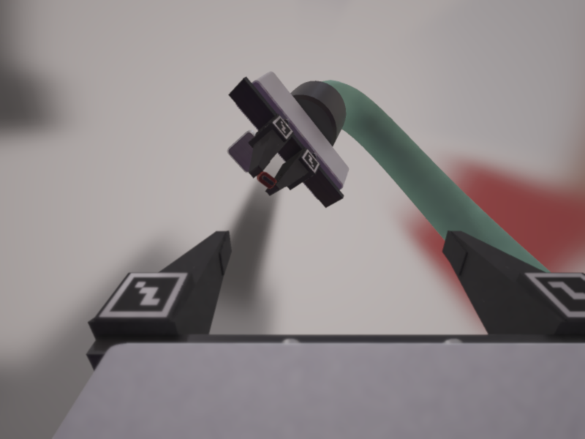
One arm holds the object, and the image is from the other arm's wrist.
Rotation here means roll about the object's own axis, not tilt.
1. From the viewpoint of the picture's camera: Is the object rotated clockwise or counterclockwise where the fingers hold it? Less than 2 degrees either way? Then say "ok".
Counterclockwise
